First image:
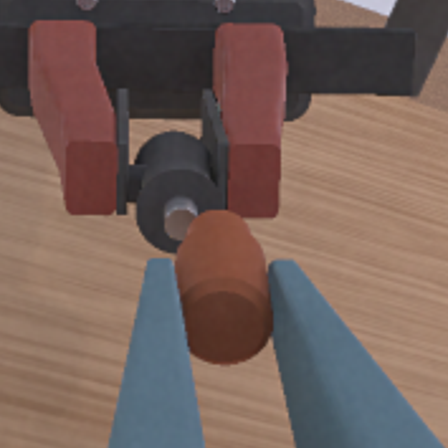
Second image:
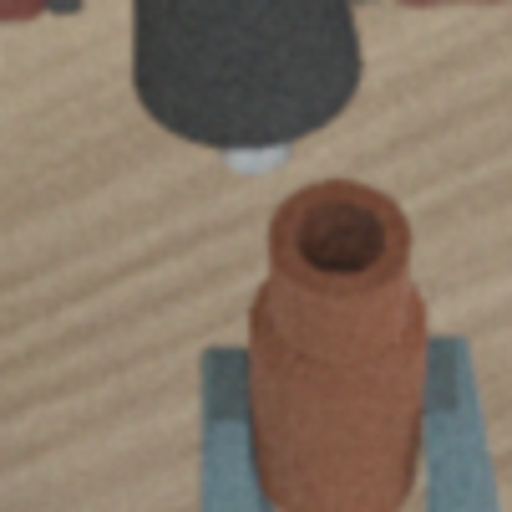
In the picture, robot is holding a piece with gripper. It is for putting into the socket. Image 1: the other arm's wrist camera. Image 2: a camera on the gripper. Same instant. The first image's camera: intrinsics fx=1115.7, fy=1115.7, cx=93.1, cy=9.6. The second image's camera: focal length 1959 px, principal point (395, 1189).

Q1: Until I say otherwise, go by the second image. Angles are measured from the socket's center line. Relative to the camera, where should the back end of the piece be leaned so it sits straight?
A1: Toward the camera
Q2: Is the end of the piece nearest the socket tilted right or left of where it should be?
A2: right
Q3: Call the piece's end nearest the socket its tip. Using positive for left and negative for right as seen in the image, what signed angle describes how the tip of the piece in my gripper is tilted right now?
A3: -3°
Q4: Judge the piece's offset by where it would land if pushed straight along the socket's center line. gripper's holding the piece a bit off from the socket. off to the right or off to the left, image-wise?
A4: to the left
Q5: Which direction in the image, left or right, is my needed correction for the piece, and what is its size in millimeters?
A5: Right, 5.4 mm
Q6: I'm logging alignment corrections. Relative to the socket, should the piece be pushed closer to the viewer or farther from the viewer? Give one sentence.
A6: It should be pushed closer to the viewer.
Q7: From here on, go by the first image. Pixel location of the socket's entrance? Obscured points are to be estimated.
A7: (218, 239)
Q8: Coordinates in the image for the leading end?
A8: (181, 224)
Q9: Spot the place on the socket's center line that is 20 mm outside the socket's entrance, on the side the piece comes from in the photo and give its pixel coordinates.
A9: (215, 183)
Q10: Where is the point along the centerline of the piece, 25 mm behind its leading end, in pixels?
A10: (173, 172)
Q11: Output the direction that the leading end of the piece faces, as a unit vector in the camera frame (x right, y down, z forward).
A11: [-0.02, 0.18, -0.98]
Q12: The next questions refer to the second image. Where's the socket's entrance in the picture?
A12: (339, 237)
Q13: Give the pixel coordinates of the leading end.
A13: (255, 144)
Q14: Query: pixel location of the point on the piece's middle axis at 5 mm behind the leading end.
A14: (248, 72)
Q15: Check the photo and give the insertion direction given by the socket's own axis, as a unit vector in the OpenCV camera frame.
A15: [-0.04, 0.31, 0.95]
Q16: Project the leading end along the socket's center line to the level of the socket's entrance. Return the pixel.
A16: (258, 224)
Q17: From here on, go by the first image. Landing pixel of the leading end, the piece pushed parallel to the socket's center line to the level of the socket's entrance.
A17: (181, 244)
